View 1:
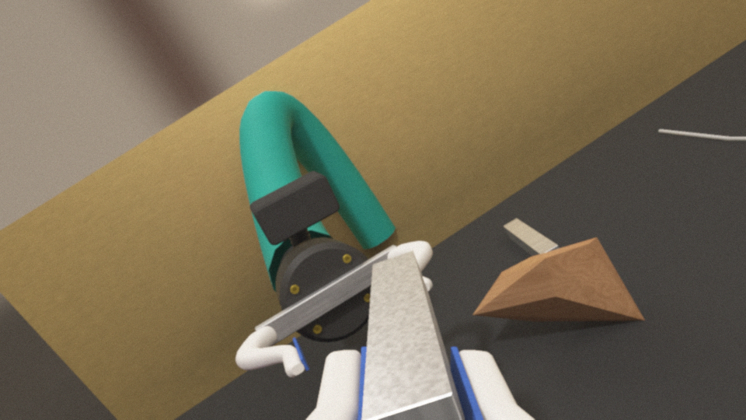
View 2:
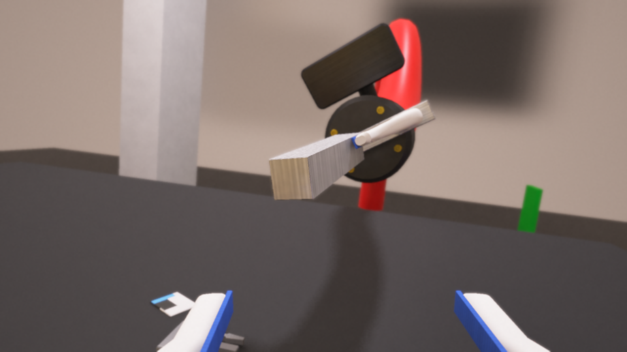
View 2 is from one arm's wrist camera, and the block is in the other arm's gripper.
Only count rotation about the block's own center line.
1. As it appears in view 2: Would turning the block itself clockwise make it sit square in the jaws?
No
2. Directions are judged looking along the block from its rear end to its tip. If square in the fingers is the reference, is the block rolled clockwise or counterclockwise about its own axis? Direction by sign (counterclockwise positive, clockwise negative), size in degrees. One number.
20
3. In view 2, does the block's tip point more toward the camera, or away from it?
Toward
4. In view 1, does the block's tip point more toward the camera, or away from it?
Away
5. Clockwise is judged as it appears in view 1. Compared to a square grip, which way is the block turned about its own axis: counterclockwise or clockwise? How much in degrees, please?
Counterclockwise, 20°
